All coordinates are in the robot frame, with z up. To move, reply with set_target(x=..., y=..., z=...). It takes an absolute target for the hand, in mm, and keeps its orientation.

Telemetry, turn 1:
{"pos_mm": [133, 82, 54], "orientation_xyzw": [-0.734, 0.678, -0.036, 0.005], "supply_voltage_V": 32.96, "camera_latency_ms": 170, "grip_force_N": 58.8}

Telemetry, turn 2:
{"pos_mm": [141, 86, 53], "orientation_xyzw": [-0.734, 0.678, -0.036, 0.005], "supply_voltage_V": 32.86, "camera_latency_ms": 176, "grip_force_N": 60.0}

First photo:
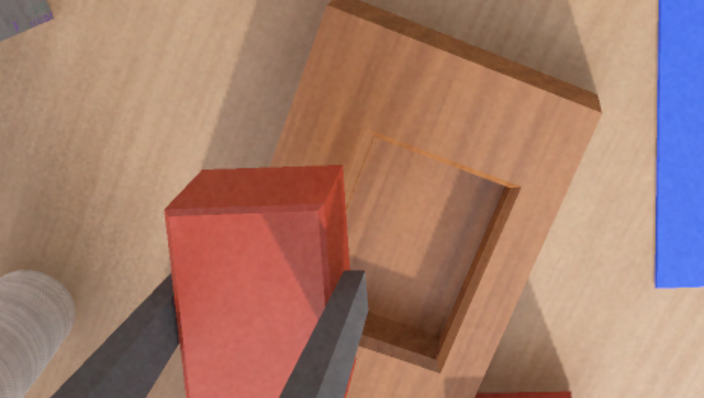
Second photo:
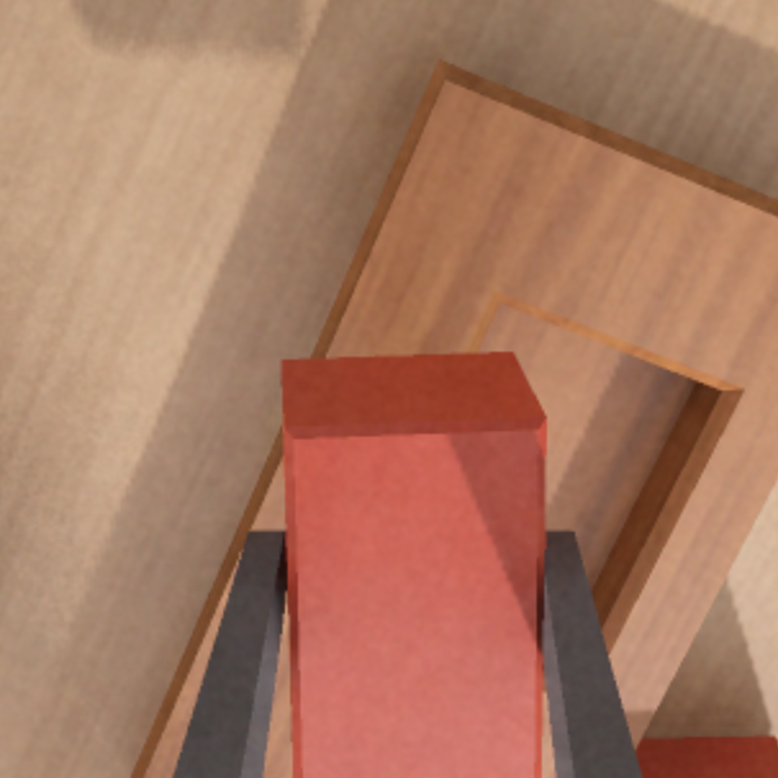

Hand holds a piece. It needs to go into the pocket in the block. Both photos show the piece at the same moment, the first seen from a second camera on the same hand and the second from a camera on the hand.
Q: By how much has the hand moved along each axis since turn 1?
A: [8, 4, -1]

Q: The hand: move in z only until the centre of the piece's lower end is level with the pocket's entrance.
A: set_target(x=141, y=86, z=25)

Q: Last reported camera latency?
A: 176 ms
